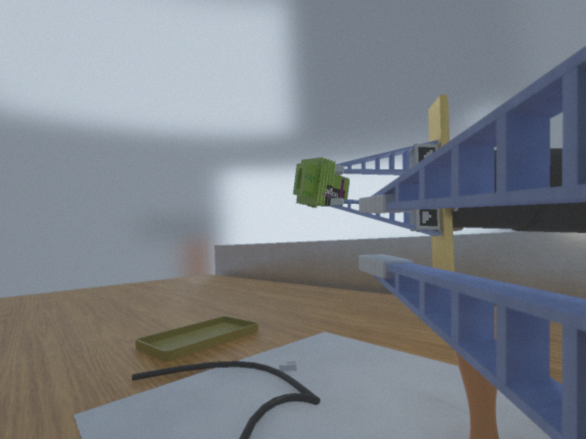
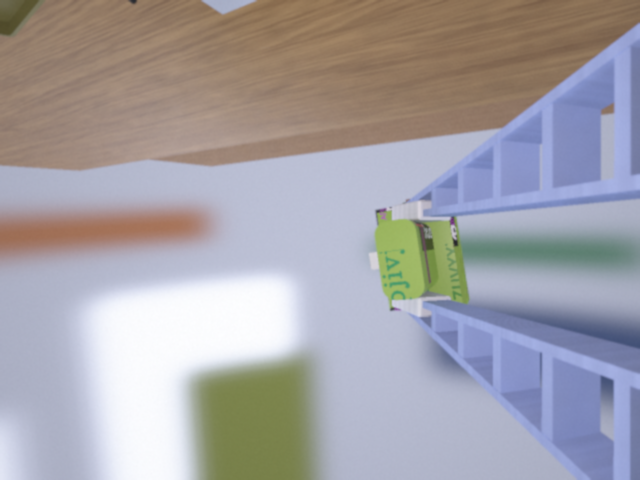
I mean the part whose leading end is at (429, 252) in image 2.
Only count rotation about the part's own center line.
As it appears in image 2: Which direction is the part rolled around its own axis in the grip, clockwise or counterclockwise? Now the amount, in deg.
counterclockwise, 9°

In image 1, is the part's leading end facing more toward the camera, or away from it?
toward
